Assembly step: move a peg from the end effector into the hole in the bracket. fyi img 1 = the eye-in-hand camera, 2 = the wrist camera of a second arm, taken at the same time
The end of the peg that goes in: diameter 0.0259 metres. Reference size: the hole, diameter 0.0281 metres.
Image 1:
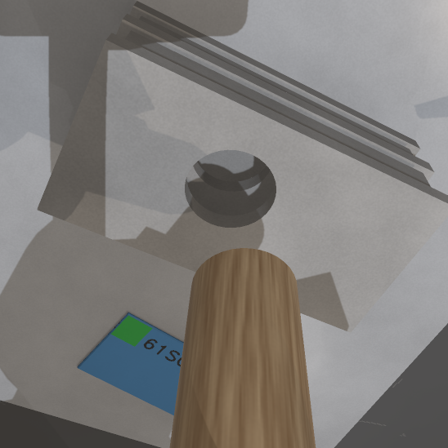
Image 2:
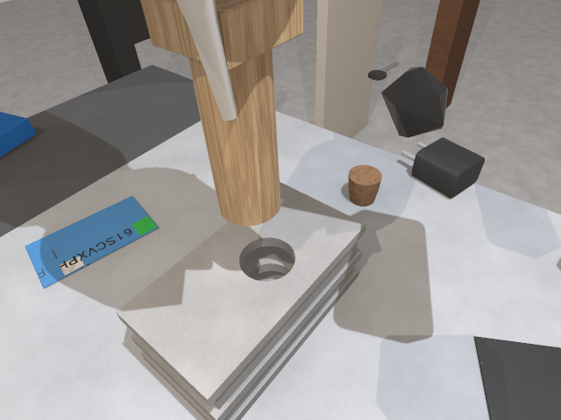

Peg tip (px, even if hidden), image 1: x=244, y=284
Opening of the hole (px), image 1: x=230, y=190
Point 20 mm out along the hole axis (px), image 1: x=228, y=229
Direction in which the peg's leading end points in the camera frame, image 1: [-0.01, -0.47, 0.88]
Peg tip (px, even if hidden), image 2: x=250, y=207
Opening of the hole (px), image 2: x=267, y=258
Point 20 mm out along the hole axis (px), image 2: x=264, y=230
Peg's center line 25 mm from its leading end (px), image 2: x=244, y=159
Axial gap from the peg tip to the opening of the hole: 38.2 mm
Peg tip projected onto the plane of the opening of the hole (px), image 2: x=258, y=264
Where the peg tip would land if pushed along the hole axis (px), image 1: x=245, y=200
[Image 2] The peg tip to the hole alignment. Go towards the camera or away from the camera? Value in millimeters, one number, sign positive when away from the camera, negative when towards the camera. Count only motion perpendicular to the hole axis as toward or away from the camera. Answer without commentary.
3.0
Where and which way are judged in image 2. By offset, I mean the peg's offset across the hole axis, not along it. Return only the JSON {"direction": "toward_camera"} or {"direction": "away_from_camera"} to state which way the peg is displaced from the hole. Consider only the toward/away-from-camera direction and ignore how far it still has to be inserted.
{"direction": "toward_camera"}
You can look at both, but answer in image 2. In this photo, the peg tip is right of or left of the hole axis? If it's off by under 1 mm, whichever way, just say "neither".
Left
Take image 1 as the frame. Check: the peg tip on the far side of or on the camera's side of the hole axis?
Far side
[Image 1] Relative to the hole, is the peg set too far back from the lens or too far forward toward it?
Too far back from the lens, 3.4 mm.
